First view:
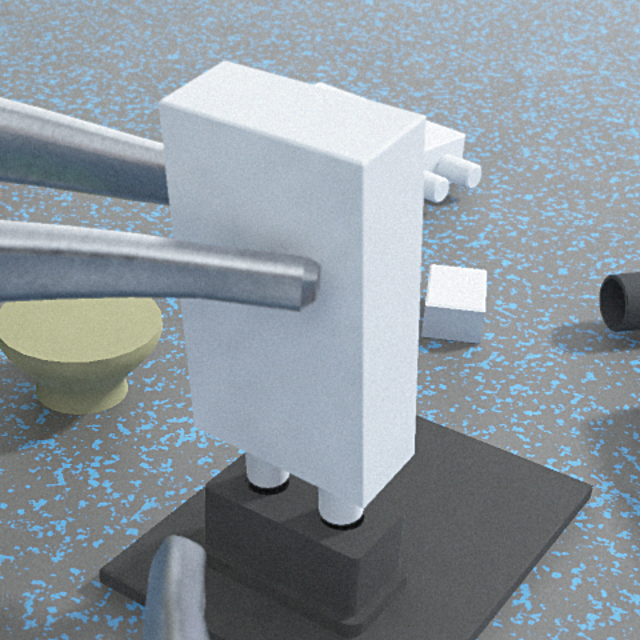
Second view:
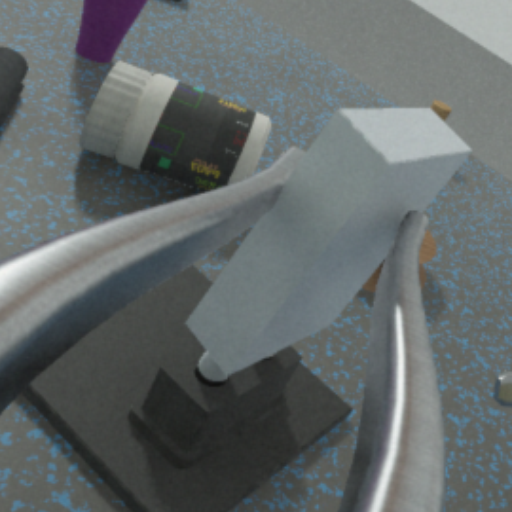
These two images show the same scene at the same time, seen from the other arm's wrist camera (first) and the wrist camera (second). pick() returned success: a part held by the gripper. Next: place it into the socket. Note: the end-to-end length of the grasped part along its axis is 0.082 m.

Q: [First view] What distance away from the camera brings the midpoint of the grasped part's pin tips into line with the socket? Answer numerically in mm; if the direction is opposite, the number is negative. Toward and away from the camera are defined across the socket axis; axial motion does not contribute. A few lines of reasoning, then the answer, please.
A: The first view: leading end at [304, 492], socket at [303, 498]
The second view: leading end at [239, 357], socket at [236, 361]
Let g be the gap along the axis, d the offset away from the first view's camera, and s the offset to the right in the first view
s ≈ 0.0 mm
In the first view it looks 1.1 mm out along the axis: 0.79 g + 0.61 d = 1.1
In the second view it looks 0.0 mm across the axis (right is positive): -1.0 d - 0.05 s = 0.0
Solving: g = 1.4 mm, d = 0.0 mm
=> 0.0
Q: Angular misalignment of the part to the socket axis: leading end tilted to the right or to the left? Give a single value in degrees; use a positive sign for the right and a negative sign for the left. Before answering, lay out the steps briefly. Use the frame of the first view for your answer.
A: Leading end at [304, 492]
50 mm back along its center line: [295, 279]
If it were straight, that would be at [320, 259]
The difference has a component of 23.2 px to the left
At about 5.93 px/mm, that's 23.2 / 5.93 = 3.9 mm
Its back end leans asin(3.9 / 50) = 4° that way, so its leading end points to the right
=> 4
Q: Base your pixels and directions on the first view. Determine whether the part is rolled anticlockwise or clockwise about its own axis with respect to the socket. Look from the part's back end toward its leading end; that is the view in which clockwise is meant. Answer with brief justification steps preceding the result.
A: Across its leading end, its midline runs from [252, 466] to [359, 519]
Matched to the socket, that would run from [250, 468] to [360, 518]
So it's rolled about 2° clockwise
=> Clockwise
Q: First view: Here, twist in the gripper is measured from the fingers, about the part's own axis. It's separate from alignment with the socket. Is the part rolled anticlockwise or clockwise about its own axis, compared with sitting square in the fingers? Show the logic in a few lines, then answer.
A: Across its leading end, its midline runs from [252, 466] to [359, 519]
Square in the fingers, that would run from [240, 485] to [369, 500]
So it's rolled about 25° clockwise
=> Clockwise
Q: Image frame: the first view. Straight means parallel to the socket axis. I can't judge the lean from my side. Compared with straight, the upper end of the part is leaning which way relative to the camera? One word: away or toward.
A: toward
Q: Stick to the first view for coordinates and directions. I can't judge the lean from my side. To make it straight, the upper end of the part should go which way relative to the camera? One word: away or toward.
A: away
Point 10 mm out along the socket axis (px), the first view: [306, 456]
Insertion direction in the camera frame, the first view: [-0.01, 0.86, 0.51]
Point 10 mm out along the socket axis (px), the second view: [251, 333]
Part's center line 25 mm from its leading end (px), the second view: [286, 295]
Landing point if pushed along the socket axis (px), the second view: [236, 361]
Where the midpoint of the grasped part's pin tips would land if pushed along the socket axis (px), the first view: [303, 498]
